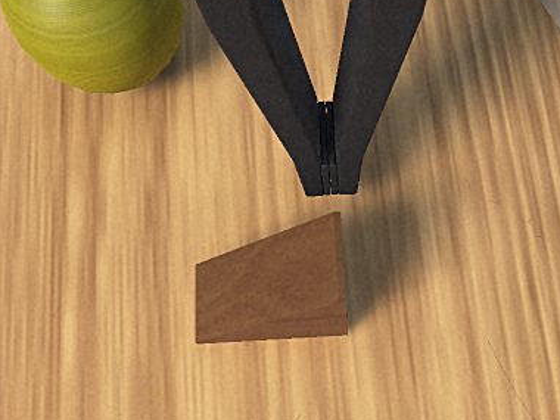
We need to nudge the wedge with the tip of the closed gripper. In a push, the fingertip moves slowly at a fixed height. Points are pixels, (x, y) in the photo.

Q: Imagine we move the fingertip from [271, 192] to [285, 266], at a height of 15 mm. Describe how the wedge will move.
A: It slides along with almost no turn.
